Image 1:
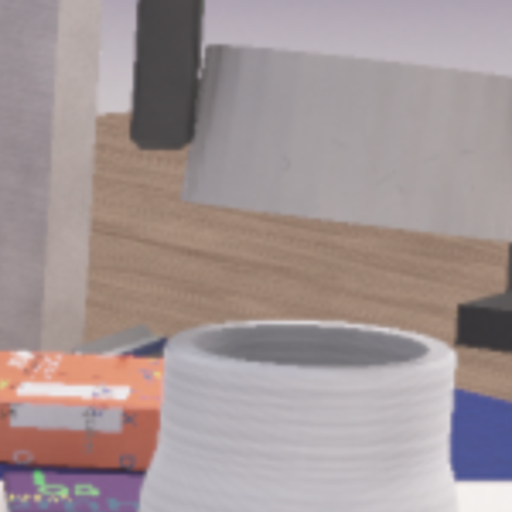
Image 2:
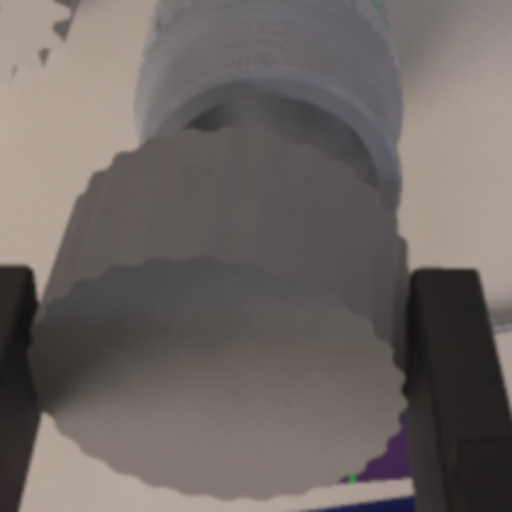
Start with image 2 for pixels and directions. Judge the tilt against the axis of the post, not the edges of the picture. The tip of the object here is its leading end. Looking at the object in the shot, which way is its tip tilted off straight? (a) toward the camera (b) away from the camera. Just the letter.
a

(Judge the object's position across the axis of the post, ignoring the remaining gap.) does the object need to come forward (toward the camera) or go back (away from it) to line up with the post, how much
back, 0.7 mm

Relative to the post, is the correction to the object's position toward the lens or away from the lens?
Away from the lens

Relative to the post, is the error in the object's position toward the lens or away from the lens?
Toward the lens

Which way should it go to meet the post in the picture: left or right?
Right

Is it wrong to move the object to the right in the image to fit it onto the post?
No

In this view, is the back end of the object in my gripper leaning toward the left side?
Yes
